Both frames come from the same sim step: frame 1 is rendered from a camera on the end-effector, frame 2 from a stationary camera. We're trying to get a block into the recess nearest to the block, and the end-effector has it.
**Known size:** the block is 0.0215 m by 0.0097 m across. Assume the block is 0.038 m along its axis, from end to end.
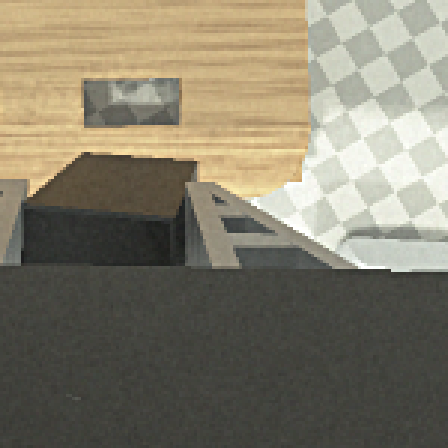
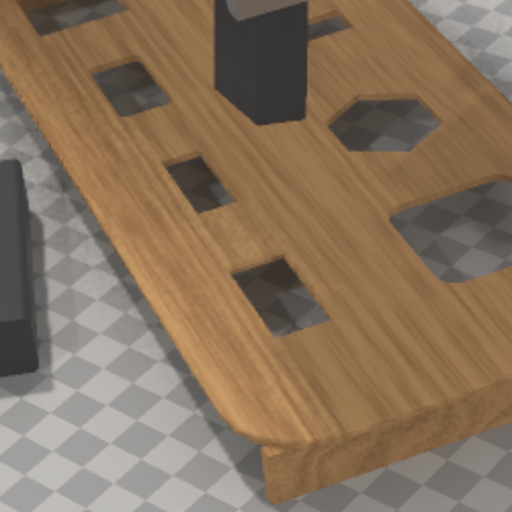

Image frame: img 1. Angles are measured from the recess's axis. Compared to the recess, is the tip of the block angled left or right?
Right.

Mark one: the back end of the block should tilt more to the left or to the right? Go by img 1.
right

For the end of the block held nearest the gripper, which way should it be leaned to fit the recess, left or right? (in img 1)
right

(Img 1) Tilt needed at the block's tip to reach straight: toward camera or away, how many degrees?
Toward, 11.4°
